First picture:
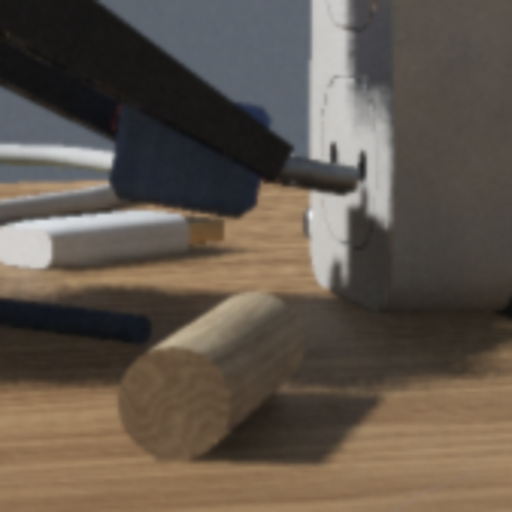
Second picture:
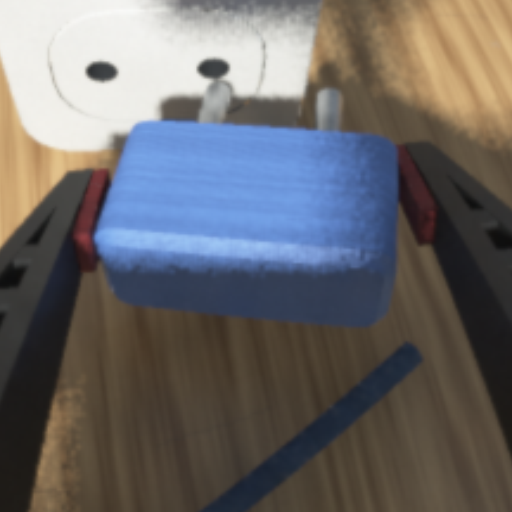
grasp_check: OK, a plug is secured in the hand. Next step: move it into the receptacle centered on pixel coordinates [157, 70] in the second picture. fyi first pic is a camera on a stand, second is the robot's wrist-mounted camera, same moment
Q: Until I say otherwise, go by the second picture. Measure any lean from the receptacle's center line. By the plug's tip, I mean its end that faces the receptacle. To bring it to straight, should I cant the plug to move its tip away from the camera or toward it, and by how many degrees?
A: Tip toward the camera, 10°
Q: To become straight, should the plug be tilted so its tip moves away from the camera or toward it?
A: It should be tilted so its tip moves toward the camera.
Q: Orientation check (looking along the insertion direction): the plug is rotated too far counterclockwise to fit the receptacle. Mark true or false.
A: True
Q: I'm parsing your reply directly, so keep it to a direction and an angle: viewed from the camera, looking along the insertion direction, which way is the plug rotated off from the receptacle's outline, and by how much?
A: counterclockwise 6°
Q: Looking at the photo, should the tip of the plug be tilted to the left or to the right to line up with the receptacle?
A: To the left.
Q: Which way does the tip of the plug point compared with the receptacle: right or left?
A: Right
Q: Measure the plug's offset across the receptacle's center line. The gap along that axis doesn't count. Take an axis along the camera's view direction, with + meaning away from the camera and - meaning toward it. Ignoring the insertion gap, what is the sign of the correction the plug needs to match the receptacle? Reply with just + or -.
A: -
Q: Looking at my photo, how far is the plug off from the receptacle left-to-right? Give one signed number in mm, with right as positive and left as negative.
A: +19.5 mm
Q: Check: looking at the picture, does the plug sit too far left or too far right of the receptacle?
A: Too far right
